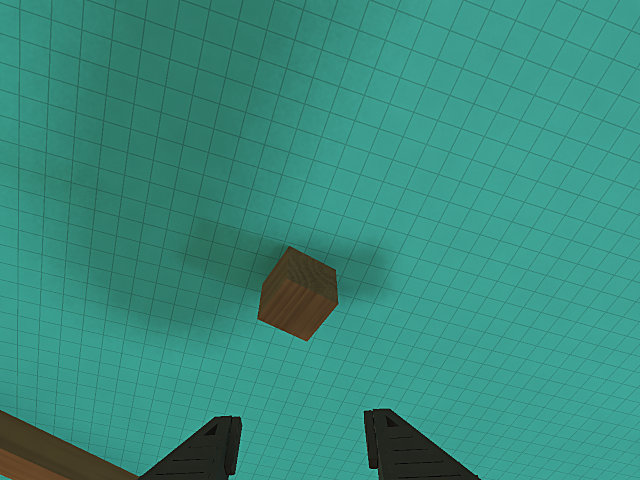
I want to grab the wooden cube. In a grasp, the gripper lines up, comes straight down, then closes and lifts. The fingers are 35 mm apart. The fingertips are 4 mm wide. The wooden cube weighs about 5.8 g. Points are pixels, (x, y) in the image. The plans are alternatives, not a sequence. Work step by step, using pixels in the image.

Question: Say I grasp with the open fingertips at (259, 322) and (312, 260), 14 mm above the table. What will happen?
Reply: Way in: clear.
The fingers overlap it by 7 mm from their tips.
Width at the pads: 21 mm
Once gripped, the pads press on it head-on.
Weight: about 5.8 g
Center of mass: (298, 293), 6 mm horizontally from the middle of where it's gripped
The pads can hold that.
Answer: It's held firmly, and lifts cleanly.

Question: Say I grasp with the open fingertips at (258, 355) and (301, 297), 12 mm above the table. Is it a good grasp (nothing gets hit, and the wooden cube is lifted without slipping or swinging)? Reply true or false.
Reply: Way in: a finger hits the wooden cube at (297, 310).
Answer: false

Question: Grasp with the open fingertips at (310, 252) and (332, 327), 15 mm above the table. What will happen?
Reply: Way in: clear.
The fingers overlap it by 6 mm from their tips.
They meet a corner or a slope.
That's too steep for friction to hold.
Answer: It slips out as the fingers close.
